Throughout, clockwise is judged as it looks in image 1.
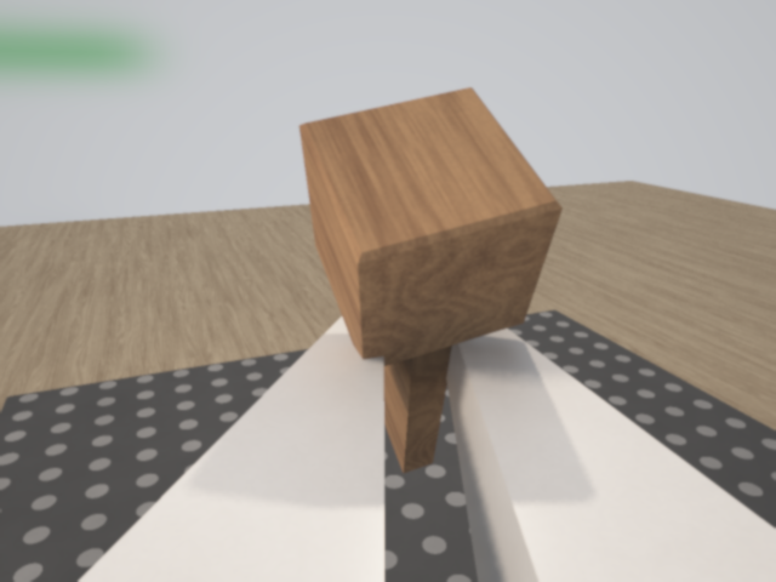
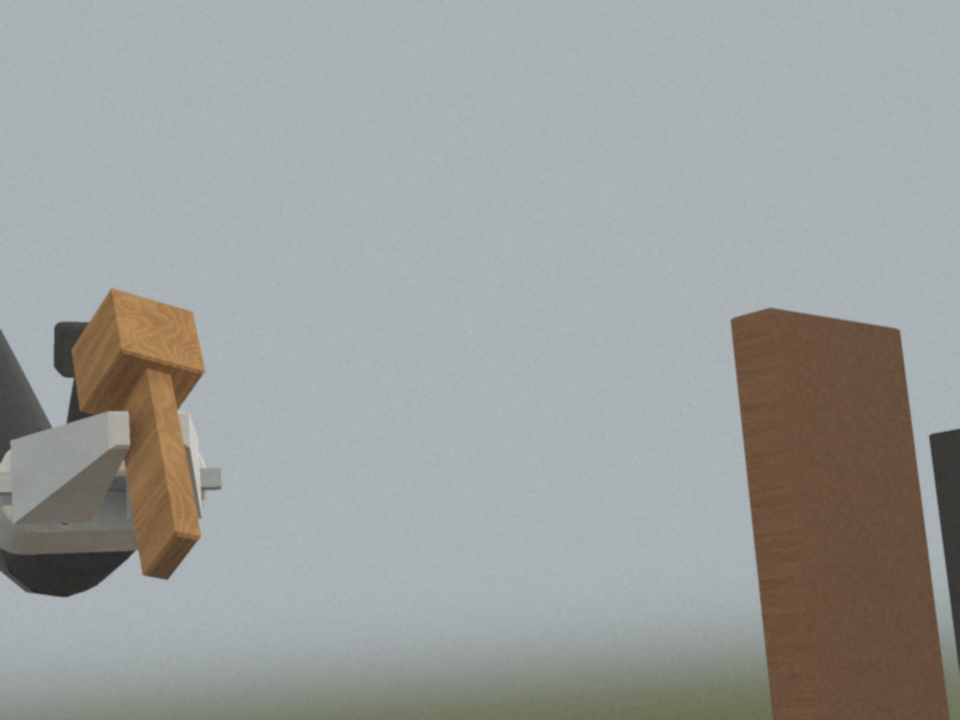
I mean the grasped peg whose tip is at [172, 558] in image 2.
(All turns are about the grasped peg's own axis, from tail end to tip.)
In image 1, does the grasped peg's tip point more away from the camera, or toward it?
away
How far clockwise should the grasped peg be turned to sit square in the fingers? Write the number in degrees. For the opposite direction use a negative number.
+19.5
